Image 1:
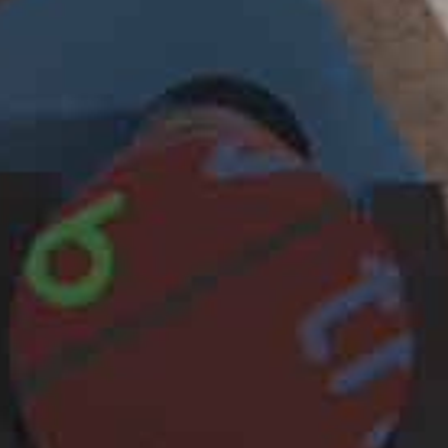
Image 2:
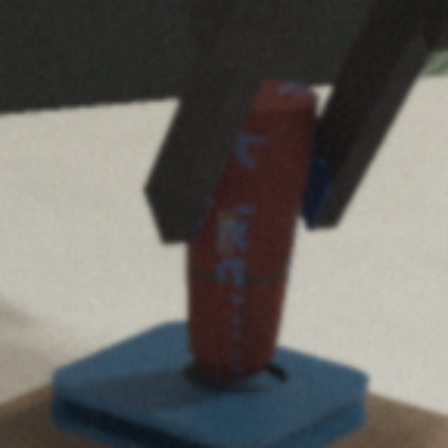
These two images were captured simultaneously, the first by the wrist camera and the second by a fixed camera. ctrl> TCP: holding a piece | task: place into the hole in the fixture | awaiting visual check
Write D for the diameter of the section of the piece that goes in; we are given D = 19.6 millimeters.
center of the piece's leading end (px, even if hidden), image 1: [202, 180]
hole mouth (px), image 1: [216, 171]
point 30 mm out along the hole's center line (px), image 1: [216, 228]
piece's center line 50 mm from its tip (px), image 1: [208, 292]
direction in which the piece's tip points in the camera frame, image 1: [-0.01, -0.02, 1.00]
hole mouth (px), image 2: [235, 374]
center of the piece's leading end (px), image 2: [230, 369]
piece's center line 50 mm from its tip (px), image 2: [246, 153]
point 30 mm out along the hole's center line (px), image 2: [243, 247]
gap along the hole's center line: 1.6 mm
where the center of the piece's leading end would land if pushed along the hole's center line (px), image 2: [229, 376]
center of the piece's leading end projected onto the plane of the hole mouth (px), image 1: [202, 177]
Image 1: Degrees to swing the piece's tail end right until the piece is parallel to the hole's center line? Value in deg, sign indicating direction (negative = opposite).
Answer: -1
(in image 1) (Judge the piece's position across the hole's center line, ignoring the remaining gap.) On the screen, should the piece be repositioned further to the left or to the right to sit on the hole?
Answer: It should be repositioned further to the right.
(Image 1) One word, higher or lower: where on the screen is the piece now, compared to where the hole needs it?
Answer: lower
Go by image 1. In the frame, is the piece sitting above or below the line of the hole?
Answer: Below
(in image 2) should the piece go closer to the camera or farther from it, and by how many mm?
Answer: farther from the camera, 1.4 mm
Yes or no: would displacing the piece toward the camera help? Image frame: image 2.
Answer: No
